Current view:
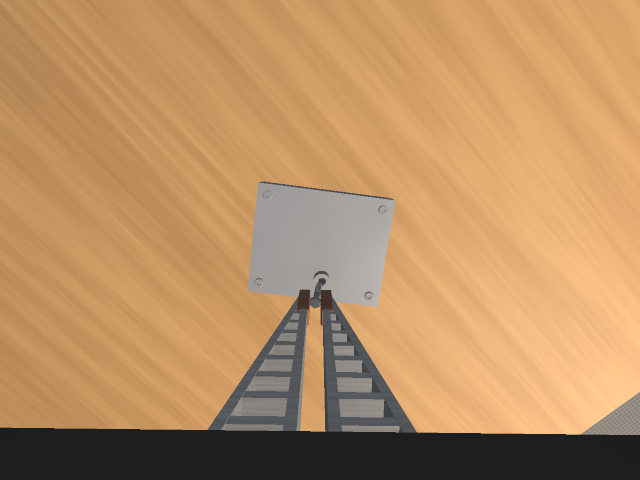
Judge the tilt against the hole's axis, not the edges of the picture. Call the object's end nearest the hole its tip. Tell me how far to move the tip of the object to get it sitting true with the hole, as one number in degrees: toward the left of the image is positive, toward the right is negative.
6°
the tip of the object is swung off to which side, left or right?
right
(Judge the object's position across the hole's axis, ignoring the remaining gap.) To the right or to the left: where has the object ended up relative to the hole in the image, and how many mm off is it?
To the left, 1.3 mm
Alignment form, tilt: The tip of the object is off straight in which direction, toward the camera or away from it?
The tip is off straight by 9° toward the camera.
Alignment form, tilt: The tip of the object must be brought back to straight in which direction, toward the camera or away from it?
The tip must be brought back 9° away from the camera.
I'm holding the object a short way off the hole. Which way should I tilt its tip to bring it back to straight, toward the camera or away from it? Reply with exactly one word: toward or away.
away
